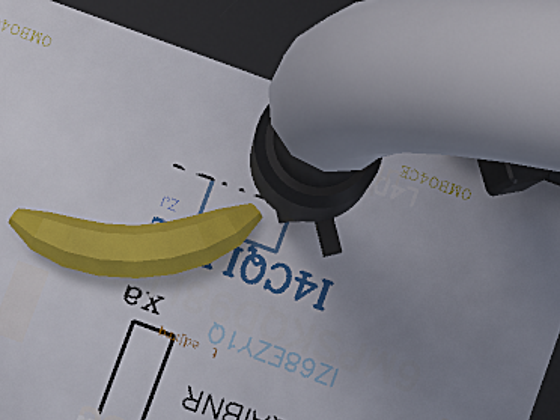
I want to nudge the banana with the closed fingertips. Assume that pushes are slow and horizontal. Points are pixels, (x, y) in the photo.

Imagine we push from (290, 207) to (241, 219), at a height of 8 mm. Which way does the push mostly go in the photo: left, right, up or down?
left

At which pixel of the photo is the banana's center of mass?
(135, 242)

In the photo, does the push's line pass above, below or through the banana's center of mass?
Through it

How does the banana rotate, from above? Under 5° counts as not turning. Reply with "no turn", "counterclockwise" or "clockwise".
no turn
